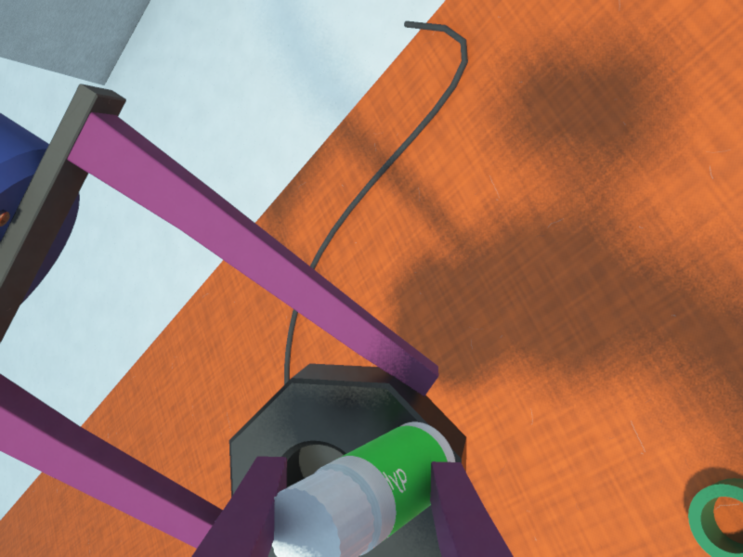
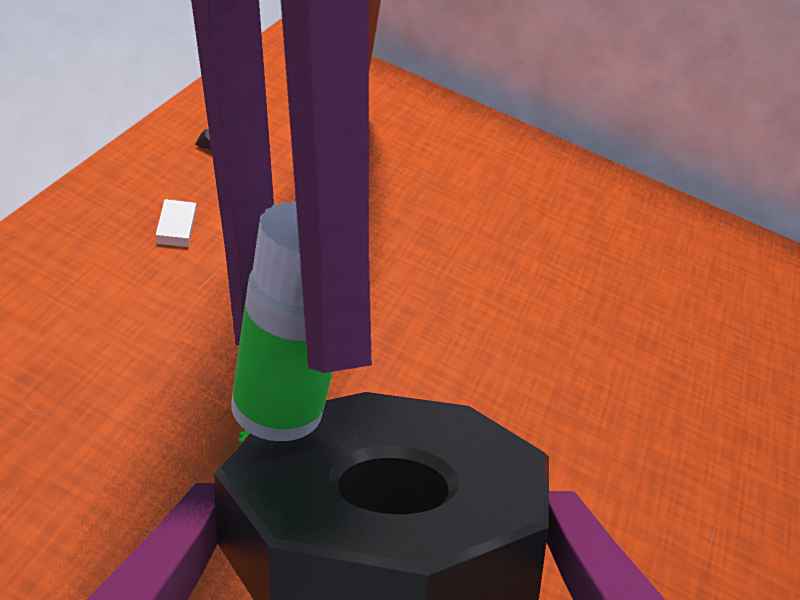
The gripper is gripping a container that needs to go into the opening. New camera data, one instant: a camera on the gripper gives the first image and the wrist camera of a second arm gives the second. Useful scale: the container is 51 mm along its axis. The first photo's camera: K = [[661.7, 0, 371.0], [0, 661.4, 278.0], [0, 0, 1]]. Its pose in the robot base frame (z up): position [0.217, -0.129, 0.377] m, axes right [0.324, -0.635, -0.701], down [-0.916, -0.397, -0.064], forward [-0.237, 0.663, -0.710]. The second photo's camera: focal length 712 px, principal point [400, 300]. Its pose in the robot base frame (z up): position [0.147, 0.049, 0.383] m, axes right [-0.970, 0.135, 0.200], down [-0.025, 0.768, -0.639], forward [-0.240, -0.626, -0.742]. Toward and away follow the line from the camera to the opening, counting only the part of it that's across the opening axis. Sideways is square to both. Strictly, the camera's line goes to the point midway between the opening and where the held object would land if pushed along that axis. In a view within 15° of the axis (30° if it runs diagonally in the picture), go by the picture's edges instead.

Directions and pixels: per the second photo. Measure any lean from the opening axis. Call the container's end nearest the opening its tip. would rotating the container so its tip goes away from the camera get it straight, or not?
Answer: no
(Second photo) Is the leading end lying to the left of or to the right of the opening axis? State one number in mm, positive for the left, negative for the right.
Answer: +26.4
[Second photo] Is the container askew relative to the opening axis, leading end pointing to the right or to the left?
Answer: Left
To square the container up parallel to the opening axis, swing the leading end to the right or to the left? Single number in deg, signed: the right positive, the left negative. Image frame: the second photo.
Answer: +9
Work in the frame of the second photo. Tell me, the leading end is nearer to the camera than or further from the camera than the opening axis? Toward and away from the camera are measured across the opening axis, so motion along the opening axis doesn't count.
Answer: Further
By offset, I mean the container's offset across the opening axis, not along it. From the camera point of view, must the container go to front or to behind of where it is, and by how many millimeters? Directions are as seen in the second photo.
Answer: To front, 21.5 mm
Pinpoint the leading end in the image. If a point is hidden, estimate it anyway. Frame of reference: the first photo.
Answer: [424, 458]
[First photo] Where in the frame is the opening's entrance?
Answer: [318, 485]
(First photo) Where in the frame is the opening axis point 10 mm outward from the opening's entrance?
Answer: [307, 501]
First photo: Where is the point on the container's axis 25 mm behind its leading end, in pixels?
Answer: [372, 490]
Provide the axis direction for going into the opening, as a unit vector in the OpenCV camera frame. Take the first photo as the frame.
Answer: [0.22, -0.13, 0.97]
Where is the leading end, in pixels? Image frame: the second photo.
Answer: [276, 412]
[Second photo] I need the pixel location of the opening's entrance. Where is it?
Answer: [394, 477]
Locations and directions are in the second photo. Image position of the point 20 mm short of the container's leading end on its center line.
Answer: [288, 348]
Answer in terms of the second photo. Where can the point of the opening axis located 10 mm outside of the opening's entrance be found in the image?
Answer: [396, 434]
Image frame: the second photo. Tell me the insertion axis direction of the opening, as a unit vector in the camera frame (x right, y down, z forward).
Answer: [-0.05, 0.96, 0.29]
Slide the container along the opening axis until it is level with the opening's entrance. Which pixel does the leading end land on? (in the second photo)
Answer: [276, 427]
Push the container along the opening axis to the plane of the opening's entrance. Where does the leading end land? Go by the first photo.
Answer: [426, 452]
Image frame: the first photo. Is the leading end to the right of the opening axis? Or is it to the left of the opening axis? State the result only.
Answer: Right
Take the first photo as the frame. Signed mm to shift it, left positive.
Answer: 22.1 mm
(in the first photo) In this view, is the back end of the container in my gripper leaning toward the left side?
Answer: Yes
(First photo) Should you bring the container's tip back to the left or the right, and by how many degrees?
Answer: The left, 19°
